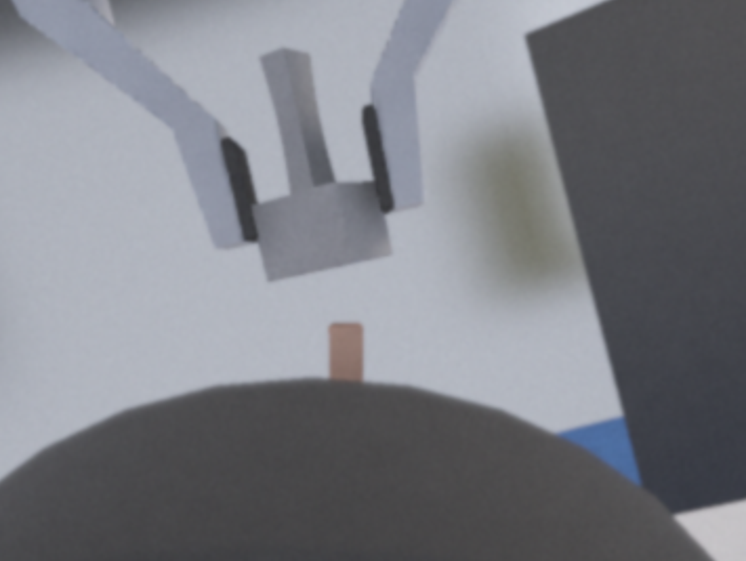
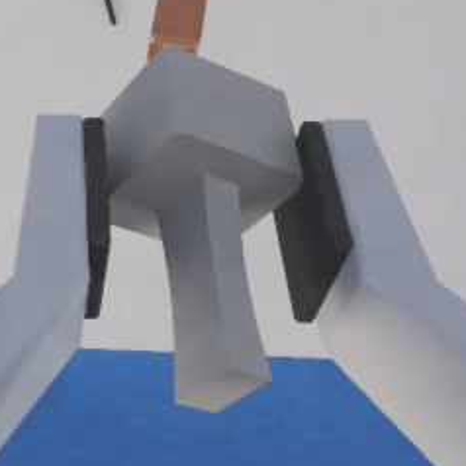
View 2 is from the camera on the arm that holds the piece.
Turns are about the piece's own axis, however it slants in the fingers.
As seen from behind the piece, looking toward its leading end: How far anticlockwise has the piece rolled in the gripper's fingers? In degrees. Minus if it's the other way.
-27

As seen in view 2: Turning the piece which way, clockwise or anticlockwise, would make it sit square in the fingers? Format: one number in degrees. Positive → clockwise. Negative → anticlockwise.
-27
